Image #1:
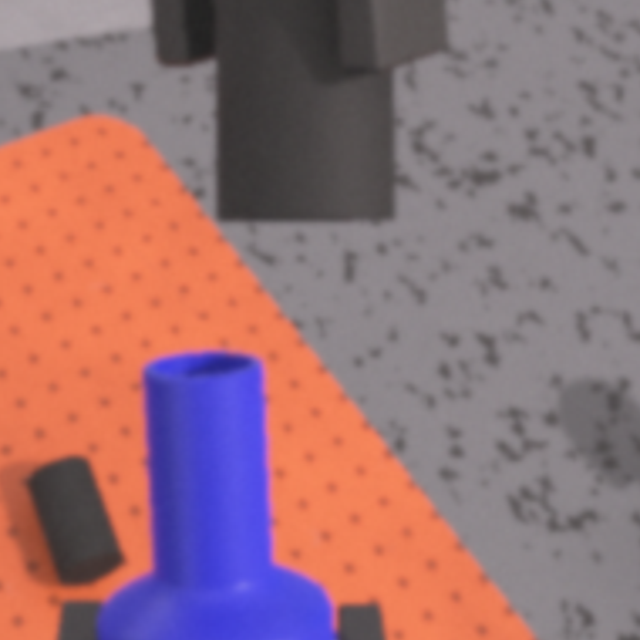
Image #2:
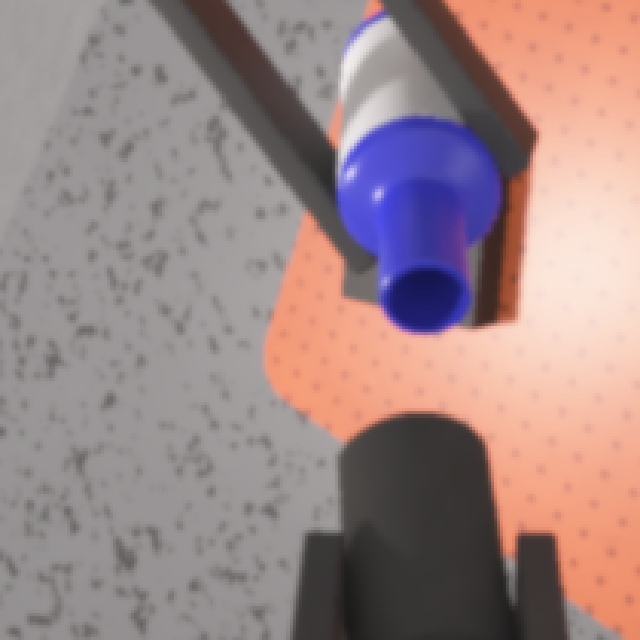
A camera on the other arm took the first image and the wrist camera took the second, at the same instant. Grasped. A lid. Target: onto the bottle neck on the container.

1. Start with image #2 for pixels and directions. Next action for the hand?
Swing the lid's back end 3 degrees to the left and 8 degrees toward the viewer, pivoting on its leading end. Move the lid 2 mm to the right and 15 mm toward the viewer. Then guide it straight on.
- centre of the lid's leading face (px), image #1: [305, 221]
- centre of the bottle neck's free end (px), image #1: [202, 364]
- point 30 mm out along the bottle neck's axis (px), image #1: [184, 32]
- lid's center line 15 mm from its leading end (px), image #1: [304, 67]
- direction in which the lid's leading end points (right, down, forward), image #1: [0.00, 1.00, -0.09]
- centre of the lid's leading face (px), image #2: [413, 460]
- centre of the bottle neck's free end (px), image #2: [426, 299]
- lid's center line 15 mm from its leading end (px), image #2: [424, 573]
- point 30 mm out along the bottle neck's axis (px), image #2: [437, 480]
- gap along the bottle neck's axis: 11 mm
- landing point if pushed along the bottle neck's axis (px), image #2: [410, 398]
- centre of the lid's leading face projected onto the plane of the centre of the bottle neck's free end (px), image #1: [311, 333]
